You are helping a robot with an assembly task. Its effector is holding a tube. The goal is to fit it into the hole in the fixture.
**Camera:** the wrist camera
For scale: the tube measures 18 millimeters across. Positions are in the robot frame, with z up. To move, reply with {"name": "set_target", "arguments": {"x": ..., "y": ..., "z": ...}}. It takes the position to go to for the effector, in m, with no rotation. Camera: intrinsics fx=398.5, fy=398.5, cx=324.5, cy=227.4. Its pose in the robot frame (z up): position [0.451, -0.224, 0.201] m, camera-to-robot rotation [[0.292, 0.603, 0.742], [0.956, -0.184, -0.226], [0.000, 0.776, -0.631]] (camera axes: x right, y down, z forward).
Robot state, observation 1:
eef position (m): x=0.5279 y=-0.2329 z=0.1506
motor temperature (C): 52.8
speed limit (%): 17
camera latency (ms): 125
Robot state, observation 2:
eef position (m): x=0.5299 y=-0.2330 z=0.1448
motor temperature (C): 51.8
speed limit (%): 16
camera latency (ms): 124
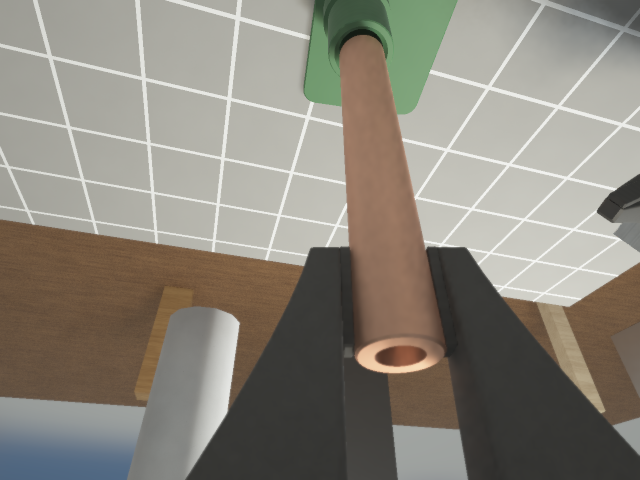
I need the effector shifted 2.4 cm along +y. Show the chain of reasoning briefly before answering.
Now at x=0.5299 y=-0.2330 z=0.1448
Move by x=0.0000 y=0.0240 z=0.0000
x: 0.5299 + 0.0000 = 0.5299
y: -0.2330 + 0.0240 = -0.2090
z: 0.1448 + 0.0000 = 0.1448
Final answer: {"name": "set_target", "arguments": {"x": 0.5299, "y": -0.2090, "z": 0.1448}}
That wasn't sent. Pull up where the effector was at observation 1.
x=0.5279 y=-0.2329 z=0.1506
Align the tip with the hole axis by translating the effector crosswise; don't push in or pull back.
{"name": "set_target", "arguments": {"x": 0.5299, "y": -0.2331, "z": 0.1448}}
